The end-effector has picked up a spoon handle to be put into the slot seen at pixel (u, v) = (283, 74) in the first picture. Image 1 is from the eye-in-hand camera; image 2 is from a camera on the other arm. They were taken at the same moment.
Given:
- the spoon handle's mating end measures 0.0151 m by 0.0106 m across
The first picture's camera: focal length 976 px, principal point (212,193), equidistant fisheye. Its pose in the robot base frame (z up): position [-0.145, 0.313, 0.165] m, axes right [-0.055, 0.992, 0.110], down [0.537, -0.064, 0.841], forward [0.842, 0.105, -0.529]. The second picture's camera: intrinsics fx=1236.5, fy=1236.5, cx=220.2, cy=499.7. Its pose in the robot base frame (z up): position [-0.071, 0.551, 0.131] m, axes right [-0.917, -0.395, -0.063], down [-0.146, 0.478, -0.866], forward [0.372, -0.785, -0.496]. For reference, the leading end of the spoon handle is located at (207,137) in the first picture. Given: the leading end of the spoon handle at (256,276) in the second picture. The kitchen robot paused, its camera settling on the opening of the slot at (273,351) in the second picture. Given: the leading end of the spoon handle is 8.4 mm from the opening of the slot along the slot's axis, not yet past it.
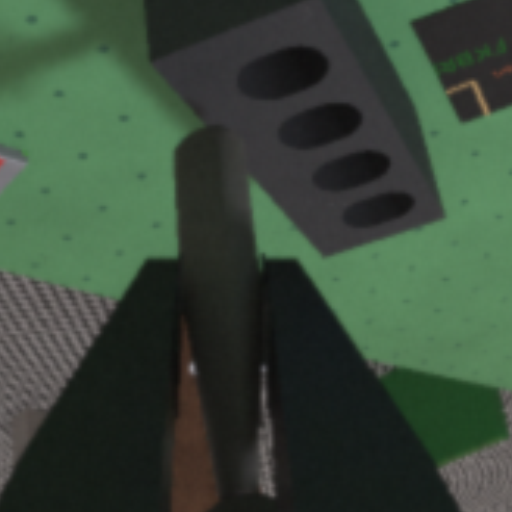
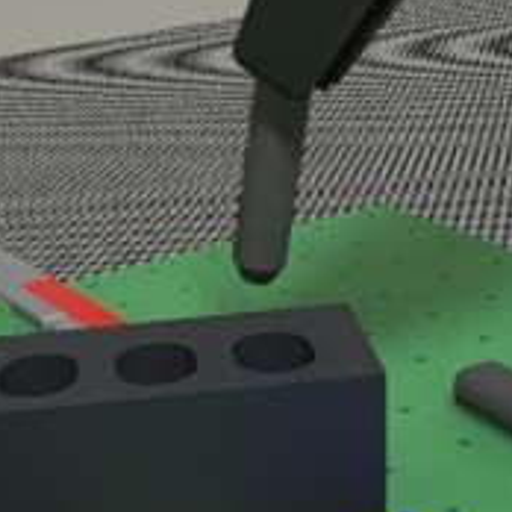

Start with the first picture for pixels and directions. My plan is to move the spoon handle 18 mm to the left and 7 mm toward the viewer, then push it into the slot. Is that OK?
No. That move goes the wrong way. Tilt the spoon handle's tail end 10.4° away from the viewer, pivoting on its leading end. Roll it 4.1° anticlockwise, as seen from its tail end. Move the spoon handle 18 mm to the right and 7 mm toward the viewer. Then slide it straight in.
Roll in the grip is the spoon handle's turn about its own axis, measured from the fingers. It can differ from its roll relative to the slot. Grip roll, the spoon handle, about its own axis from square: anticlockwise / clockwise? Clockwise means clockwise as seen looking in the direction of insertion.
anticlockwise
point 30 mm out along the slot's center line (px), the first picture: (306,195)
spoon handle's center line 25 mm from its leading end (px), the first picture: (215,228)
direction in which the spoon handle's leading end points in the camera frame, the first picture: [-0.07, -0.74, 0.67]
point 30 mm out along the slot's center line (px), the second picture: (266,194)
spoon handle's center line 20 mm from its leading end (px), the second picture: (270,177)
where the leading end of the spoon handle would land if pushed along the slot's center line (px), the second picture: (258,315)
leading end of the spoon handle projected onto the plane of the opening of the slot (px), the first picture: (203,106)
